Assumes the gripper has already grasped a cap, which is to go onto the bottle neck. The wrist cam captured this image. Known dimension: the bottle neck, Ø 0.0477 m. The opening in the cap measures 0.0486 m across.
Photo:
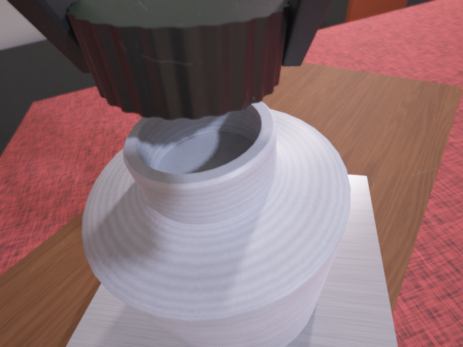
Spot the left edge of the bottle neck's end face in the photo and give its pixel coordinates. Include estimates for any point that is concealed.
(124, 146)

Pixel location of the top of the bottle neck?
(198, 127)

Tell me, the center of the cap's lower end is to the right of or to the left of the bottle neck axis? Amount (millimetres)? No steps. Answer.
2.4 mm right

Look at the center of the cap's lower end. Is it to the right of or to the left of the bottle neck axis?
Right

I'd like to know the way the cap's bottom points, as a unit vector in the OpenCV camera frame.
[0.00, 0.72, 0.70]

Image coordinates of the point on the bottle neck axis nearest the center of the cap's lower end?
(188, 93)

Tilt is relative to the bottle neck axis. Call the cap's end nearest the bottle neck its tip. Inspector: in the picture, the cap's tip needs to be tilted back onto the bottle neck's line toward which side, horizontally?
Right

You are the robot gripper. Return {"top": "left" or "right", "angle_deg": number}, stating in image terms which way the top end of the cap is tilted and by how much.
{"top": "right", "angle_deg": 7.8}

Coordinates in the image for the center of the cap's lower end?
(191, 73)

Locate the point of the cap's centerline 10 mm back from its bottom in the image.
(187, 37)

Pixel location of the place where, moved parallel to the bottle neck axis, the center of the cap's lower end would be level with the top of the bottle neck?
(200, 106)

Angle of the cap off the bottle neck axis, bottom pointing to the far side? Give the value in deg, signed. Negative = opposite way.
-0.6

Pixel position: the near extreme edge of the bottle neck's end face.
(211, 179)

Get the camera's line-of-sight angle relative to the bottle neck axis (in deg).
56.0

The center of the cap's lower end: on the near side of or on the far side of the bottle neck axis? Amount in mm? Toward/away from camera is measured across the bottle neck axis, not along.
12.3 mm to the far side

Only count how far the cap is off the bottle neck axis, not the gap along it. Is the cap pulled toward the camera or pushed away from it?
pushed

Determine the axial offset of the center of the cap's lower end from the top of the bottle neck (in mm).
11.6

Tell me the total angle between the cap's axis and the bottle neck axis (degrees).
7.9
